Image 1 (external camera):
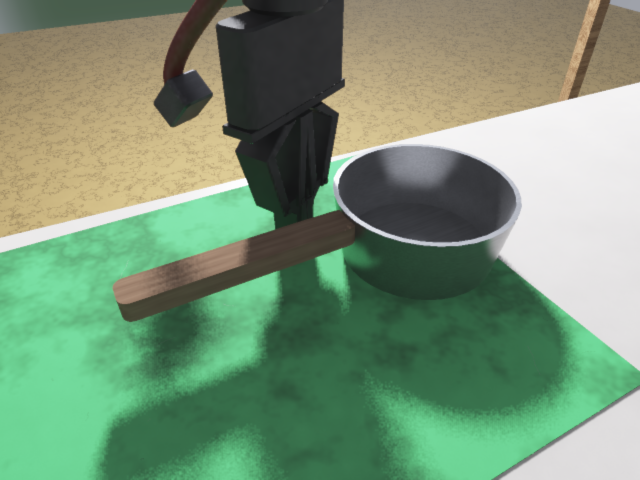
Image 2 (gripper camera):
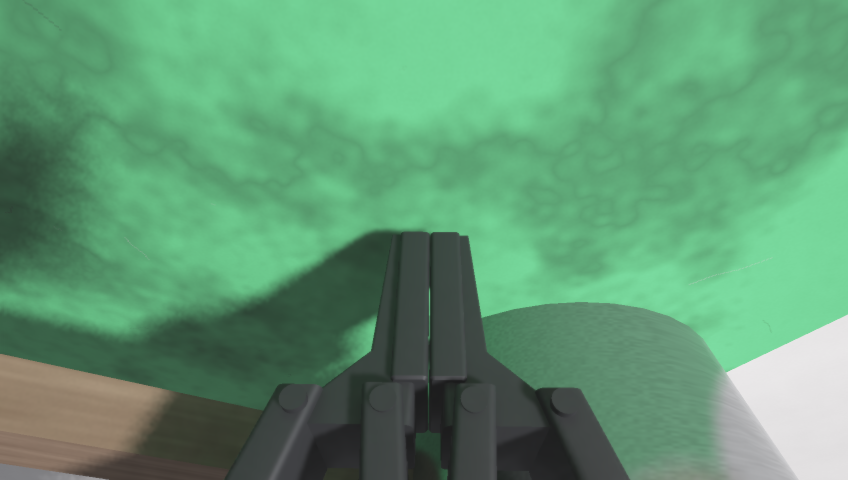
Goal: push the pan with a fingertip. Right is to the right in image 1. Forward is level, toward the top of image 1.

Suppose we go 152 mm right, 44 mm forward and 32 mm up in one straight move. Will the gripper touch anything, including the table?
Yes
